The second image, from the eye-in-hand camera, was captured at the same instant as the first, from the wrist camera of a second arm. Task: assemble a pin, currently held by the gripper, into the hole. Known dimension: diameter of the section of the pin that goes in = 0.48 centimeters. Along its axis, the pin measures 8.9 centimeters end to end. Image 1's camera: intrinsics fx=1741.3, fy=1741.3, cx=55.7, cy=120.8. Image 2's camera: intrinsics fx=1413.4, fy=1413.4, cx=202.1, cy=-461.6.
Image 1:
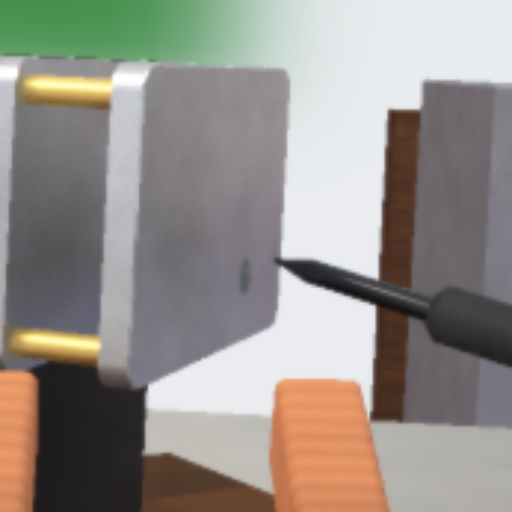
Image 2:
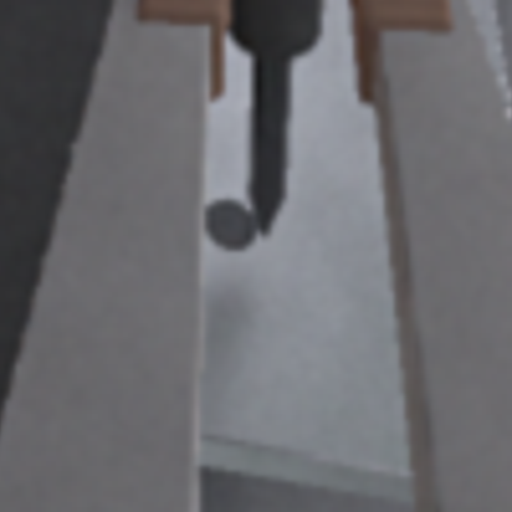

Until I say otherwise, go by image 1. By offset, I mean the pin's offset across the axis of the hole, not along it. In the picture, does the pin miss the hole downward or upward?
It misses upward in the picture.
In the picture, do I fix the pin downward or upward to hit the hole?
Fix it downward in the picture.
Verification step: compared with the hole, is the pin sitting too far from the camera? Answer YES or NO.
YES
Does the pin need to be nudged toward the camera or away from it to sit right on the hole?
Toward it
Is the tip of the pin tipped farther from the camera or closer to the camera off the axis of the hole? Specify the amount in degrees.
farther, 3°
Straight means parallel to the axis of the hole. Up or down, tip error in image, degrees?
Up 12°
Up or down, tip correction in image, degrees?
Down 12°
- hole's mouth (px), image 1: (244, 277)
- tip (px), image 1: (274, 259)
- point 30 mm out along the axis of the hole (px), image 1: (399, 292)
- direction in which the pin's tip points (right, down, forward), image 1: [-0.86, -0.26, 0.43]
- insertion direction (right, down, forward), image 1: [-0.92, -0.06, 0.38]
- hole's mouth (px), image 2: (230, 224)
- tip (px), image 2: (264, 235)
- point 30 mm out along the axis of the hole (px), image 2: (286, 66)
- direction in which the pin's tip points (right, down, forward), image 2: [-0.01, 0.91, 0.42]
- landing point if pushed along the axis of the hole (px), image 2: (256, 258)
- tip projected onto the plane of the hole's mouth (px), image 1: (251, 257)
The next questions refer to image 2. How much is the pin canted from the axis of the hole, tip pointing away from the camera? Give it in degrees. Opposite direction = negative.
-1
